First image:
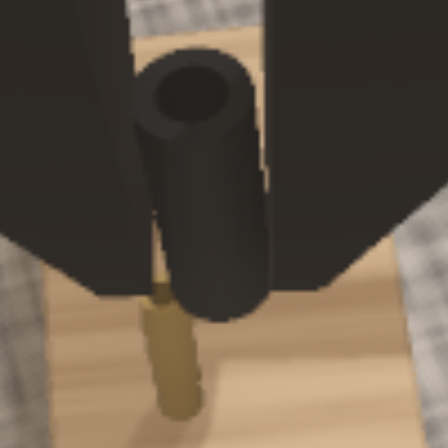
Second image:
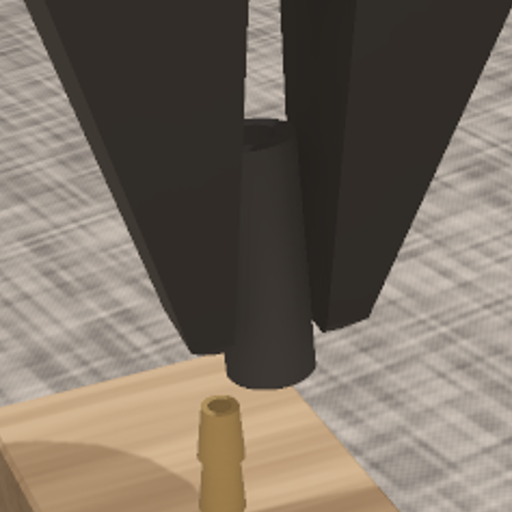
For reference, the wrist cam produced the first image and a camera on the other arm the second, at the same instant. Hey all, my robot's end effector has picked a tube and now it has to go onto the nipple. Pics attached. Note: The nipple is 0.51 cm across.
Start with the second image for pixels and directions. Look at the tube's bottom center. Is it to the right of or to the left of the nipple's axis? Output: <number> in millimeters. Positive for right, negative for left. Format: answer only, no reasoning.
+5.3

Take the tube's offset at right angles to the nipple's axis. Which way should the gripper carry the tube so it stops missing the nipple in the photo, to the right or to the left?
It should carry it to the left.

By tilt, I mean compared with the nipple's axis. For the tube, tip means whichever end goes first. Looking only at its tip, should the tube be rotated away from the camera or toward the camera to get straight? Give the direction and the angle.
Away from the camera, 5°

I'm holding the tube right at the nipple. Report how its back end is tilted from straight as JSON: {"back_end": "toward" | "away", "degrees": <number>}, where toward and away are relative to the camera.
{"back_end": "away", "degrees": 5}

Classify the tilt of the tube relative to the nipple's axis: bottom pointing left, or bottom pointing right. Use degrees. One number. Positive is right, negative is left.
+5

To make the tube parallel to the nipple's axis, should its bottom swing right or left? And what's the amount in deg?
Left, 5 deg

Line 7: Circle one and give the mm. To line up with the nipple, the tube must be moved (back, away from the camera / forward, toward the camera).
Forward, toward the camera, 1.4 mm

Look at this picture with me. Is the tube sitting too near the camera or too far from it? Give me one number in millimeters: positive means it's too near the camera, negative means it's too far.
-1.4 mm
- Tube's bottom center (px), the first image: (221, 279)
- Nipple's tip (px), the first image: (162, 293)
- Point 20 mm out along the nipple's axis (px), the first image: (143, 183)
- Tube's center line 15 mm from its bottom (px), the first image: (205, 177)
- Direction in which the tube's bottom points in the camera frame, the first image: [0.10, 0.43, 0.90]
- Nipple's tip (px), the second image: (219, 405)
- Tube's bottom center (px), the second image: (271, 370)
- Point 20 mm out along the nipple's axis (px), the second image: (215, 234)
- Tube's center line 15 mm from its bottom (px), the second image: (257, 235)
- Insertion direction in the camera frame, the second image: [0.07, 0.82, 0.57]
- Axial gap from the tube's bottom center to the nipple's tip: 3.3 mm
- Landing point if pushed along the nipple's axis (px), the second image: (271, 396)
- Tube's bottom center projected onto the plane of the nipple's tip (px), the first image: (223, 295)
